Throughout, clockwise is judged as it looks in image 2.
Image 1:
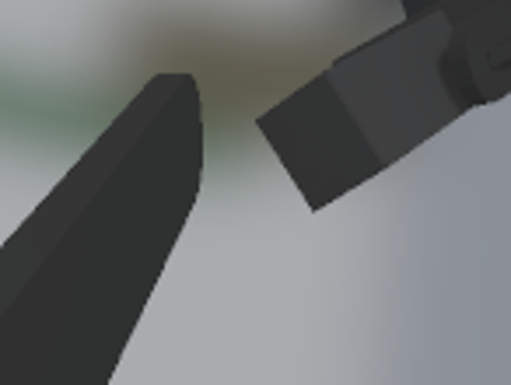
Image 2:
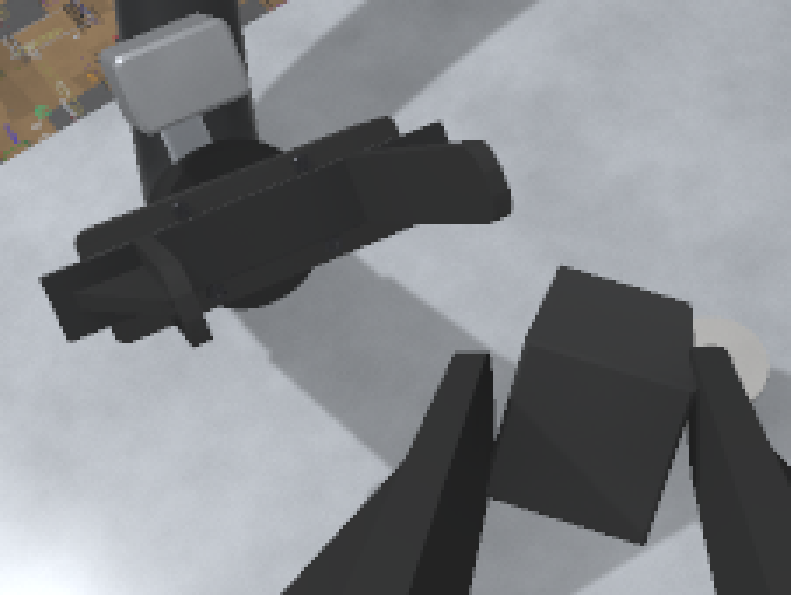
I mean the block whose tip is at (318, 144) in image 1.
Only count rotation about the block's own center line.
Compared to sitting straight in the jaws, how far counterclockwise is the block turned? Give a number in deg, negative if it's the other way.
-17
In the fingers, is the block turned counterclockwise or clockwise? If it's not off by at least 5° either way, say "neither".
clockwise
